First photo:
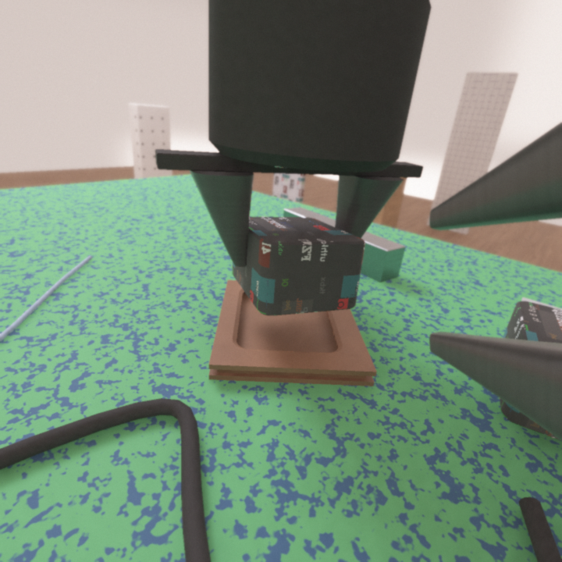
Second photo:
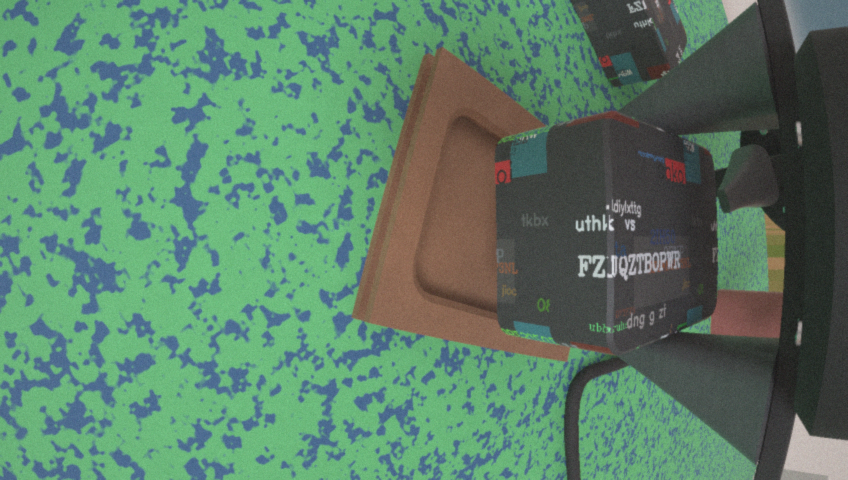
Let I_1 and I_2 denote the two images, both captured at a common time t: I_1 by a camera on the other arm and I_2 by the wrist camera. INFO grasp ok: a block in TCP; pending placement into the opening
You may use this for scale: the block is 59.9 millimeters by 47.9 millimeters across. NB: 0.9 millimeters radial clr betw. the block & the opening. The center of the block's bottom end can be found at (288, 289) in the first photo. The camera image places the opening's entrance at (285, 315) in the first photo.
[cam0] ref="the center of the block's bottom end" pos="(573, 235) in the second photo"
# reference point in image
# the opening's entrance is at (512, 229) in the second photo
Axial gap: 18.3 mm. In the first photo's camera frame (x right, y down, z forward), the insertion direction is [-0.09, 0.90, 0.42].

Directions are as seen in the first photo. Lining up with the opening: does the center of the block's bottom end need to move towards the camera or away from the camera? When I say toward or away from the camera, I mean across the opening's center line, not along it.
Away
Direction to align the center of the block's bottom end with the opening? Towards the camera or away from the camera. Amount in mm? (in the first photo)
Away, 5 mm
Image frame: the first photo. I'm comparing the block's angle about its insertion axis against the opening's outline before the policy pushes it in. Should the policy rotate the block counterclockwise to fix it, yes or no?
No.
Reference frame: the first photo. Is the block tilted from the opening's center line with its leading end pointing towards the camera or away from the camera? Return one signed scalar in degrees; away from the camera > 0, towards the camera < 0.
-6
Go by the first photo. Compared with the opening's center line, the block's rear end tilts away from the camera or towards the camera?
Away
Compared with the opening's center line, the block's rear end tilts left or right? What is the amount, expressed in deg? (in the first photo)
Left, 1°
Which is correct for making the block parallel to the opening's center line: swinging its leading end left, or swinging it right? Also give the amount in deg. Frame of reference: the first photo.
Left, 1°
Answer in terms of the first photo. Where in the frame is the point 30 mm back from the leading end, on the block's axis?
(293, 231)
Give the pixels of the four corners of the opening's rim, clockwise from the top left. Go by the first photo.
(243, 287), (322, 292), (340, 351), (235, 346)
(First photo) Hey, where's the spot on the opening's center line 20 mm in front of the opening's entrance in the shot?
(288, 282)
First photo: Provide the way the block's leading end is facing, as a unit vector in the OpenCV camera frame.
[-0.07, 0.94, 0.33]
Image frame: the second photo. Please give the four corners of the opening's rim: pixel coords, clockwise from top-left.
(458, 106), (577, 190), (552, 328), (413, 288)
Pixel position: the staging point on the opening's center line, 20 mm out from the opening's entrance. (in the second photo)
(569, 229)
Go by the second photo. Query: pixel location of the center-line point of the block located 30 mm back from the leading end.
(670, 232)
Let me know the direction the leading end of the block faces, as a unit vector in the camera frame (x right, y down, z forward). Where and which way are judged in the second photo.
[-0.57, 0.02, 0.82]
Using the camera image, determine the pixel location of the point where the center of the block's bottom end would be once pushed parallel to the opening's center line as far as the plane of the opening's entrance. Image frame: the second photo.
(521, 235)
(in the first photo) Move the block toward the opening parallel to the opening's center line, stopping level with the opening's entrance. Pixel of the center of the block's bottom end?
(285, 319)
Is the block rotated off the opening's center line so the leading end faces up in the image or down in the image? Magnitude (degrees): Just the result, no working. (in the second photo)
Down, 1°
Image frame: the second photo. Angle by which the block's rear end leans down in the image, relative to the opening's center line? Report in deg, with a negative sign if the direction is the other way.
-1
